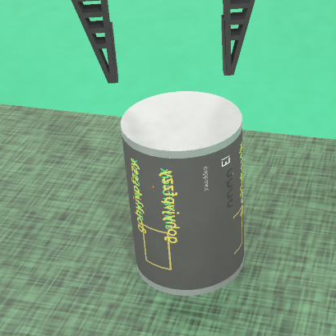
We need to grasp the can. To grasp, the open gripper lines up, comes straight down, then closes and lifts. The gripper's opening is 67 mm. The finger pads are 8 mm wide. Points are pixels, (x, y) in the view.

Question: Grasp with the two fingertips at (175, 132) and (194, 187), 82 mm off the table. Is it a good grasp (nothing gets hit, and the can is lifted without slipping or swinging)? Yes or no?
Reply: No
